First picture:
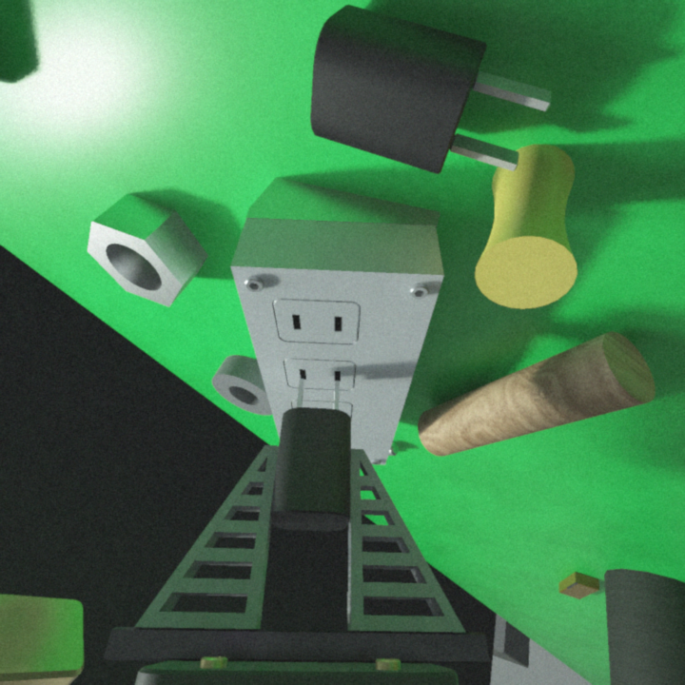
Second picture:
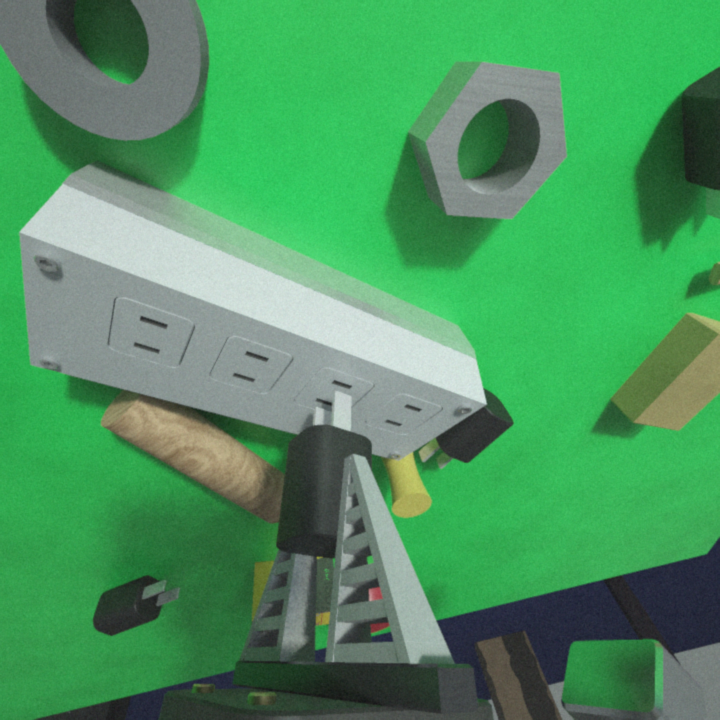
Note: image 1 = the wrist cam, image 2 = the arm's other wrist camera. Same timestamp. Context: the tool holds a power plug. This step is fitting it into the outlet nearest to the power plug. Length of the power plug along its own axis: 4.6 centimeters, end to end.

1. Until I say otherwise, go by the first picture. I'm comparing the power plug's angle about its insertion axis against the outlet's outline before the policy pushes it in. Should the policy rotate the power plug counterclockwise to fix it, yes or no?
Yes.
